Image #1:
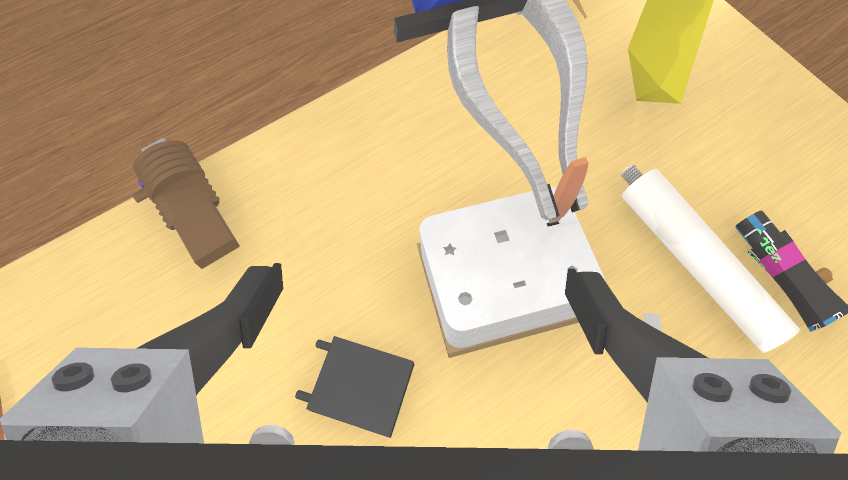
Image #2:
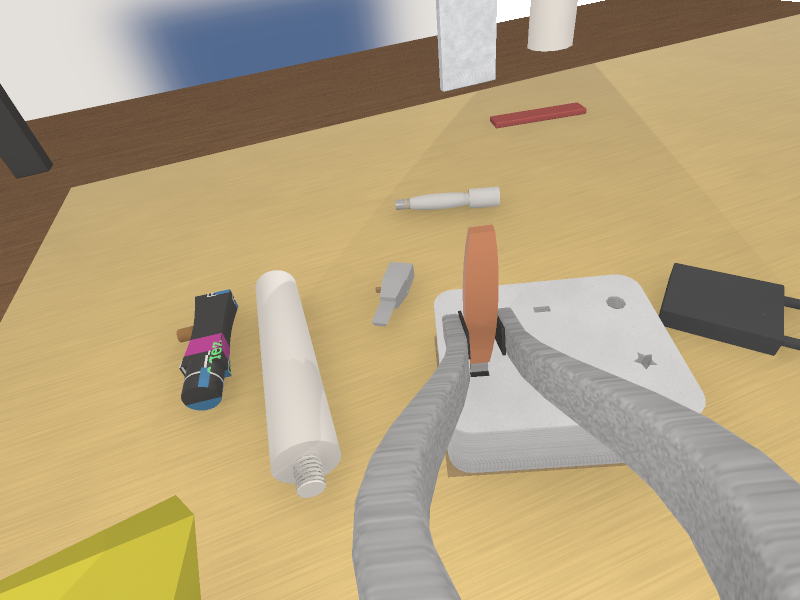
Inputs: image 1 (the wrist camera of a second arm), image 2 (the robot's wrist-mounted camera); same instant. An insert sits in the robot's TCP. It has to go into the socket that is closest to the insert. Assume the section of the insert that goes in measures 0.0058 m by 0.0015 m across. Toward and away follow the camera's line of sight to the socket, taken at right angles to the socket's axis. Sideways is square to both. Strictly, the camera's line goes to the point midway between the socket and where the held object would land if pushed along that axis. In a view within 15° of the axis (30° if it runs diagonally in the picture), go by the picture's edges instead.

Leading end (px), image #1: [554, 220]
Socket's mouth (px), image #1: [552, 223]
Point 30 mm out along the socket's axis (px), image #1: [564, 192]
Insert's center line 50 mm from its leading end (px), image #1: [576, 170]
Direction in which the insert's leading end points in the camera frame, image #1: [0.02, 0.41, 0.91]
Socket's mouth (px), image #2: [479, 373]
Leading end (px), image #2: [478, 369]
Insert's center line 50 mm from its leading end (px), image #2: [481, 250]
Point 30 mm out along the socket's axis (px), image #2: [481, 314]
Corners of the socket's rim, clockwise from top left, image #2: [470, 372], [488, 371], [488, 375], [471, 376]
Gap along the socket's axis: 2.5 mm
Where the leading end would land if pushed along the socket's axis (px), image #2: [478, 374]
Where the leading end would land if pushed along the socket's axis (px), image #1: [553, 223]
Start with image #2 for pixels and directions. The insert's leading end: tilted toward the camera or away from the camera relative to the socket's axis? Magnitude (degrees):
Toward, 3°
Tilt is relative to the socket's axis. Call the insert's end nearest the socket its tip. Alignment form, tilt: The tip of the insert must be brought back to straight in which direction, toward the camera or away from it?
The tip must be brought back 3° away from the camera.
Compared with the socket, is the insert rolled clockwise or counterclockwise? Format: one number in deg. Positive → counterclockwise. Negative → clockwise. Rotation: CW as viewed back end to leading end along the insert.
2
